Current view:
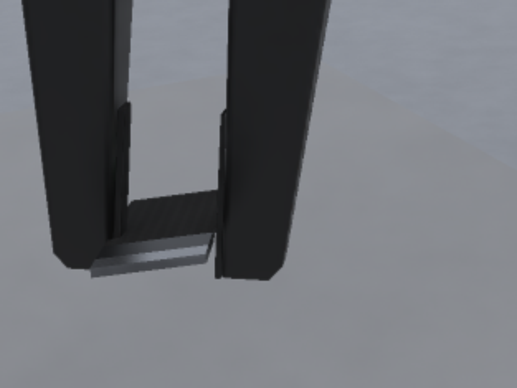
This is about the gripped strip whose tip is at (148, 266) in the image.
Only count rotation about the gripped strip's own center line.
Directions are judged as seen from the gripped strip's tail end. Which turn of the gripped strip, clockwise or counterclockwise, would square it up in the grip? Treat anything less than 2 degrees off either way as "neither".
counterclockwise
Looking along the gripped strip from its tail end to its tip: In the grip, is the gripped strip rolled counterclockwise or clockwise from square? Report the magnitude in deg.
10.3 degrees clockwise
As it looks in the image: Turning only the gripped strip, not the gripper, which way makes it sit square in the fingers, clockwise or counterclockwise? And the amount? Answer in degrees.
10.3 degrees clockwise
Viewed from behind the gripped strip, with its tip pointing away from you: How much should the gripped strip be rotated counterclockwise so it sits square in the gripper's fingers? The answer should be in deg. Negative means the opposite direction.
10.3
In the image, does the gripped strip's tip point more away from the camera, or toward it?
toward
